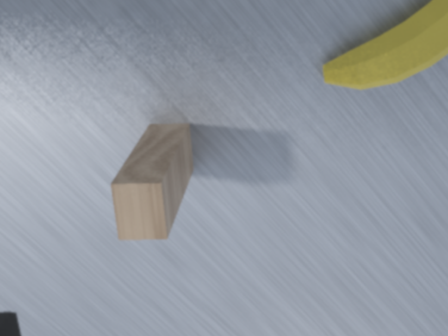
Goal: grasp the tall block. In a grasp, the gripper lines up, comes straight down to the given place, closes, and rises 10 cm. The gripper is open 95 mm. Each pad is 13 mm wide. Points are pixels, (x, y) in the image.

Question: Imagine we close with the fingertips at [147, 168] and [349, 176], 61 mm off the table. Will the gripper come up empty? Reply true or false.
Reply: true
